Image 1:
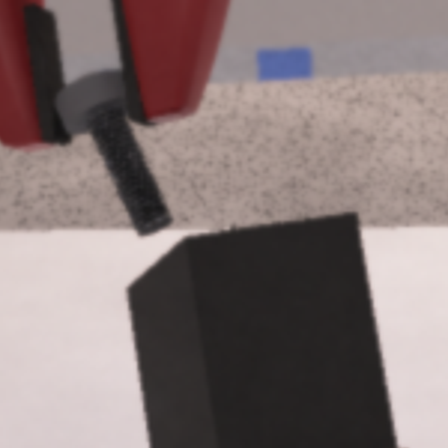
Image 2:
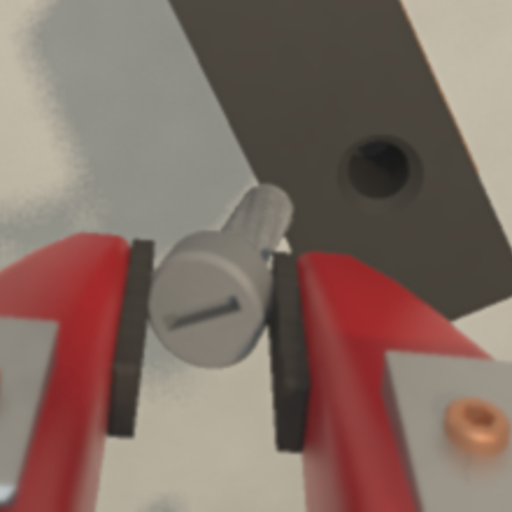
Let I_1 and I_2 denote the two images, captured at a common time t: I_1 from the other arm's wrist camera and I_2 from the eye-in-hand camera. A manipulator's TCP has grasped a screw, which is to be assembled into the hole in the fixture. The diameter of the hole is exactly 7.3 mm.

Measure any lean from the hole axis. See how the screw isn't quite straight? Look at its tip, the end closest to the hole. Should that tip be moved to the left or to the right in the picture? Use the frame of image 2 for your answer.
Left
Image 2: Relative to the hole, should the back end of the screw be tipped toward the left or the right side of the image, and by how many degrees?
Toward the right side, 16 degrees
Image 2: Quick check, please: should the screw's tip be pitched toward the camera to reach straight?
Yes
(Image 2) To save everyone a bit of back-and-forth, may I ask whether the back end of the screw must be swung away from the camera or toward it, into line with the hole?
Away
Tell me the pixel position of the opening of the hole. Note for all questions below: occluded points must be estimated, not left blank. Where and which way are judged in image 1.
(251, 243)
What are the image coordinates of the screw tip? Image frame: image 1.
(156, 228)
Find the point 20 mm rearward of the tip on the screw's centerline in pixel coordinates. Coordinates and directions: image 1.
(100, 109)
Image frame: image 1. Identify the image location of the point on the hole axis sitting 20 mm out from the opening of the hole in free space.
(230, 110)
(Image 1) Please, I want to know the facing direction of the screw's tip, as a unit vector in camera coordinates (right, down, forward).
[0.46, 0.86, -0.21]
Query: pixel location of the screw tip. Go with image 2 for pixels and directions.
(268, 208)
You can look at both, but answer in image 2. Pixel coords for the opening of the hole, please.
(380, 175)
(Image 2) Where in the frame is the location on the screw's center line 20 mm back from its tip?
(214, 292)
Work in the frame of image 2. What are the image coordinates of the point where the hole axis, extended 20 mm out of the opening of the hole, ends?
(408, 265)
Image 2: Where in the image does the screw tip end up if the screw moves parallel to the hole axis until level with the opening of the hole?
(266, 189)
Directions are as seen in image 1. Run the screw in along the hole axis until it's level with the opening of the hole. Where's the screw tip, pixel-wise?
(161, 259)
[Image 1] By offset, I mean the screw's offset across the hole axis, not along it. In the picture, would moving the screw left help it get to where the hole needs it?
No
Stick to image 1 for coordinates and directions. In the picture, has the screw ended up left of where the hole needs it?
Yes
